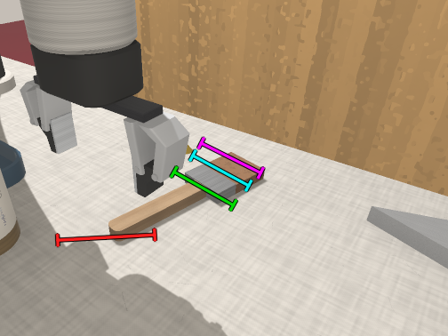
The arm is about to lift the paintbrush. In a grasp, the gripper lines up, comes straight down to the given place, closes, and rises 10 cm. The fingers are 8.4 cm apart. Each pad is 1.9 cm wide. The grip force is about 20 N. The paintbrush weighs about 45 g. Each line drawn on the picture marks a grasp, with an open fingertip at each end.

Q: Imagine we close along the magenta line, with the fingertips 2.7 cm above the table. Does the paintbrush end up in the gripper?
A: No
